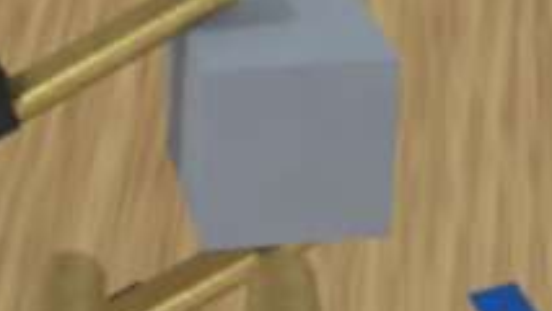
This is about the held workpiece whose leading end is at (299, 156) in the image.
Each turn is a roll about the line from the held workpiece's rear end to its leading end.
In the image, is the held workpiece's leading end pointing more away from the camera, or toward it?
toward
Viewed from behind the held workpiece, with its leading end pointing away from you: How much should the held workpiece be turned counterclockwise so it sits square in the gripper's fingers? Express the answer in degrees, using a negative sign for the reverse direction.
-29
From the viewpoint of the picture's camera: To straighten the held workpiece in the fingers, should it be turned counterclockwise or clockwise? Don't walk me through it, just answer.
counterclockwise
